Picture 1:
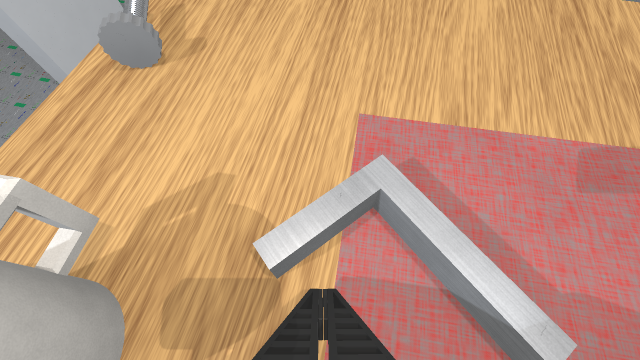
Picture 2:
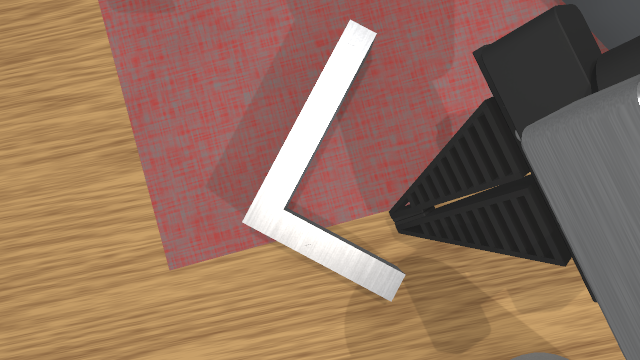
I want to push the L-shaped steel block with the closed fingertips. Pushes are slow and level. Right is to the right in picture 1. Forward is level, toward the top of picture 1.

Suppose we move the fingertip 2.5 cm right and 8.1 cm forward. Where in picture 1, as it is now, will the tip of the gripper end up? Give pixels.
(363, 151)

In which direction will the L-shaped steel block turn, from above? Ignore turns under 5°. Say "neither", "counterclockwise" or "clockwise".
clockwise
